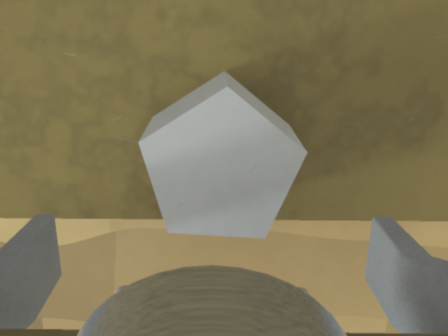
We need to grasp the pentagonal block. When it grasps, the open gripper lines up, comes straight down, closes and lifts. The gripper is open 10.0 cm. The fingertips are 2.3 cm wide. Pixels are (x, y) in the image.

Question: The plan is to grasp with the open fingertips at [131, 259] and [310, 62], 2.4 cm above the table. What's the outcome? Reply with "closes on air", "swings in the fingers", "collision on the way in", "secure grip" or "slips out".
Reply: secure grip
